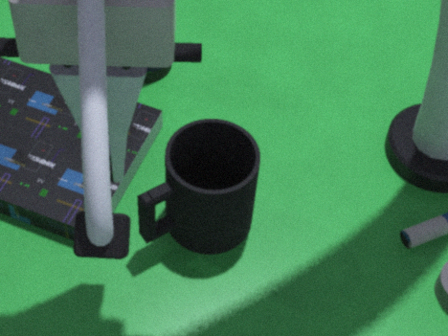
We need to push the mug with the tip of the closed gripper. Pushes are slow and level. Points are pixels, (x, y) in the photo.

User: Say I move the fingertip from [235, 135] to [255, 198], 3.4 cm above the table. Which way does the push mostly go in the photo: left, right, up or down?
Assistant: down

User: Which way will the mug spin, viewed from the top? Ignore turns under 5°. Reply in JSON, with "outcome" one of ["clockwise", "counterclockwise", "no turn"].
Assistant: {"outcome": "clockwise"}
